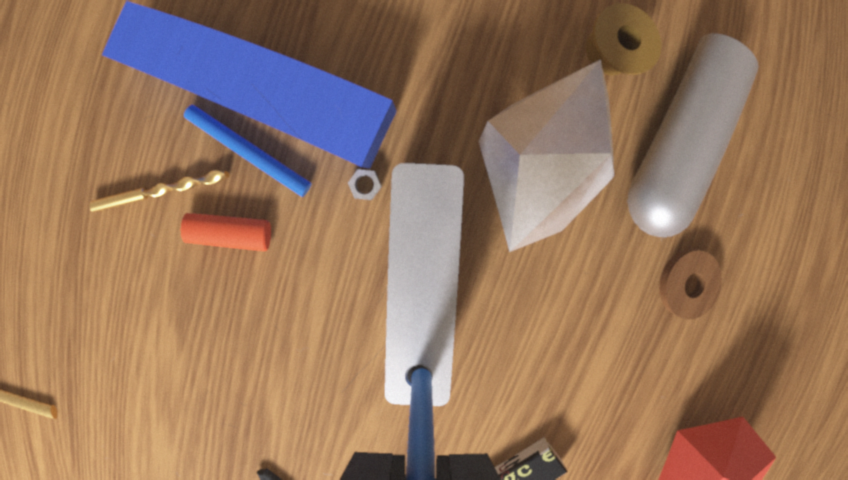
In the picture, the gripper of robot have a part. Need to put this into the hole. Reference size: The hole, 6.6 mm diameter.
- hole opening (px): (418, 376)
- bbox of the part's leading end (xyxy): [411, 368, 431, 386]
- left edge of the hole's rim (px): (407, 376)
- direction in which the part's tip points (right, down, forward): [0.00, -0.14, 0.99]
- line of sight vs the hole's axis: 25°
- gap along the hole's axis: 0.2 mm
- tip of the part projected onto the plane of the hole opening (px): (421, 377)
